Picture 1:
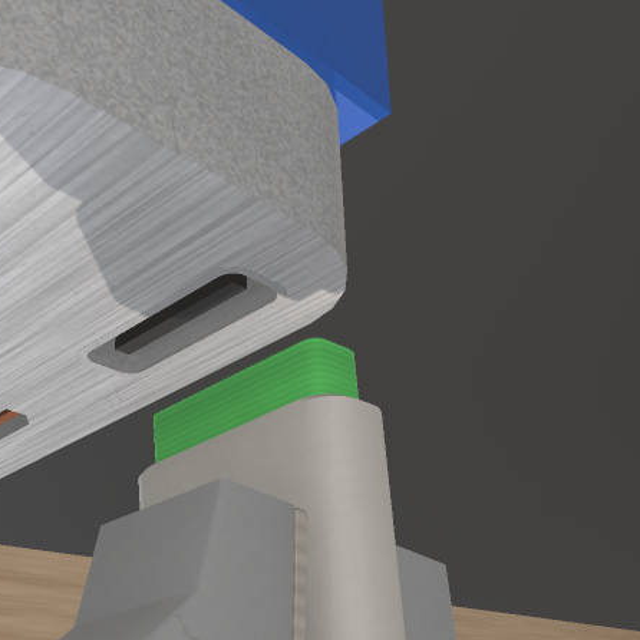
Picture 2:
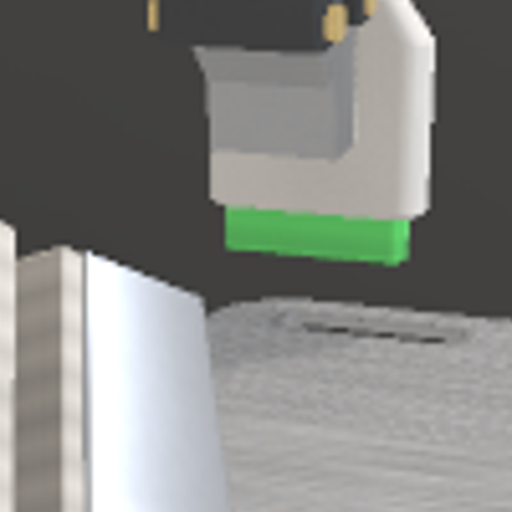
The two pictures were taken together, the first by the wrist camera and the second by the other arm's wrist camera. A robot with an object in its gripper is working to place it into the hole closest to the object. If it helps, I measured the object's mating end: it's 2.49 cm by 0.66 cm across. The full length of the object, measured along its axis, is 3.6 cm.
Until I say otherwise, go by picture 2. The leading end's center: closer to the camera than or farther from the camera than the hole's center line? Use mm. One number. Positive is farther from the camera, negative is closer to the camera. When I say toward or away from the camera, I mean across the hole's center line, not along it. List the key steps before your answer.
Picture 2: leading end at (315, 252), hole at (371, 328)
Picture 1: leading end at (248, 385), hole at (177, 327)
Let g be the gap along the axis, d the offset away from picture 2's camera, and s the offset to the right in picture 2
s ≈ -7.9 mm
In picture 2 it looks 10.2 mm out along the axis: 0.96 g + 0.29 d = 10.2
In picture 1 it looks 7.1 mm across the axis (right is positive): 0.91 d - 0.42 s = 7.1
Solving: g = 9.4 mm, d = 4.2 mm
Answer: 4.2
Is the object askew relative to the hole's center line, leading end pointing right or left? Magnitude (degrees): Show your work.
Leading end at (315, 252)
10 mm back along its center line: (318, 181)
If it were straight, that would be at (317, 182)
The difference has a component of 0.8 px right
At about 7.34 px/mm, that's 0.8 / 7.34 = 0.1 mm
Its back end leans asin(0.1 / 10) = 1° that way, so its leading end points left
Answer: 1° left
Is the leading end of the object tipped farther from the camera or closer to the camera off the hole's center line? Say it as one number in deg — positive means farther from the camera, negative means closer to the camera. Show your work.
If it were straight, the object would be seen about 75° from end-on
It's seen about 78° from end-on
Its back end leans 78 - 75 = 3° farther from the camera, so its leading end points closer to the camera
Answer: -3
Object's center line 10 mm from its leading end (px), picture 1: (255, 477)
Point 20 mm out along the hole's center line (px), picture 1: (179, 500)
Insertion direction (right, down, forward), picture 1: [-0.05, -0.96, 0.28]
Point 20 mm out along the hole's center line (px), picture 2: (376, 186)
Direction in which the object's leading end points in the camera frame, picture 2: [-0.01, 0.97, 0.23]
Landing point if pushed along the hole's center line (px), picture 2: (313, 317)
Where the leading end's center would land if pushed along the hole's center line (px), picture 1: (246, 303)
